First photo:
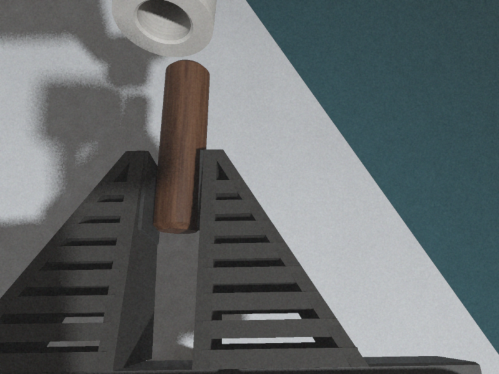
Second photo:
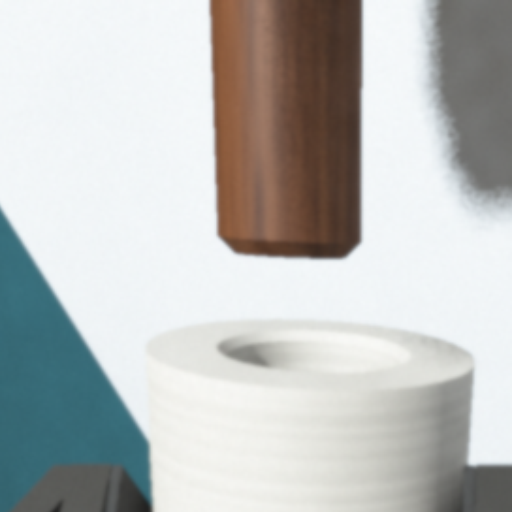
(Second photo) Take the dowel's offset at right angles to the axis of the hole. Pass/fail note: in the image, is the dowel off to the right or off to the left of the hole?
Off to the left
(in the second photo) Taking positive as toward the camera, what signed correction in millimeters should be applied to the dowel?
+12 mm
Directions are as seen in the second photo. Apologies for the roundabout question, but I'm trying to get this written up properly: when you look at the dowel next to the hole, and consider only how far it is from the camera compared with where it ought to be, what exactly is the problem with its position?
It's too far from the camera
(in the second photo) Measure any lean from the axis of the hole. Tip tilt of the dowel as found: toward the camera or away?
As found, the tip is tilted 5.2° toward the camera.
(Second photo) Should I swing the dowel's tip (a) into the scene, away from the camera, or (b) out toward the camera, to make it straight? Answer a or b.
a
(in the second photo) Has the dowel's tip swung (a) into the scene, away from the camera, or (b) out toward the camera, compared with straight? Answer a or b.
b
